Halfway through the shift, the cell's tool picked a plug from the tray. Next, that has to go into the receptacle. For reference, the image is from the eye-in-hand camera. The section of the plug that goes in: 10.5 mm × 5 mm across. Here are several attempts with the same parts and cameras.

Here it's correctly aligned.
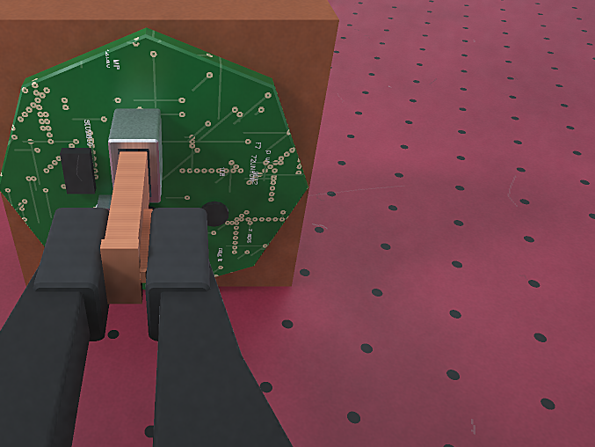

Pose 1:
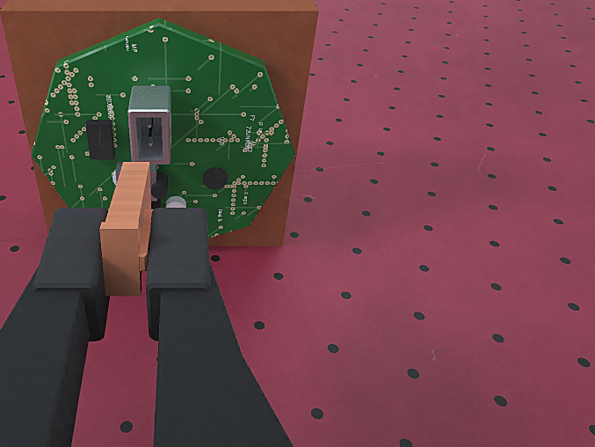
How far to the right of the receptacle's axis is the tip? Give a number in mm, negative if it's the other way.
-1
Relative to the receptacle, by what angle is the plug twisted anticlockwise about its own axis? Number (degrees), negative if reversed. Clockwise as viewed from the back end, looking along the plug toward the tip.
0.0
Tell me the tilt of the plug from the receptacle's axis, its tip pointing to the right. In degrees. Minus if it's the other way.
2.3
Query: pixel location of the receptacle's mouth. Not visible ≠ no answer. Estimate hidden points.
(149, 139)
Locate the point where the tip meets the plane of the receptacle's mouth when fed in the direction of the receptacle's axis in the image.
(144, 126)
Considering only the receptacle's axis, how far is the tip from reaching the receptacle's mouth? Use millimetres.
23 mm
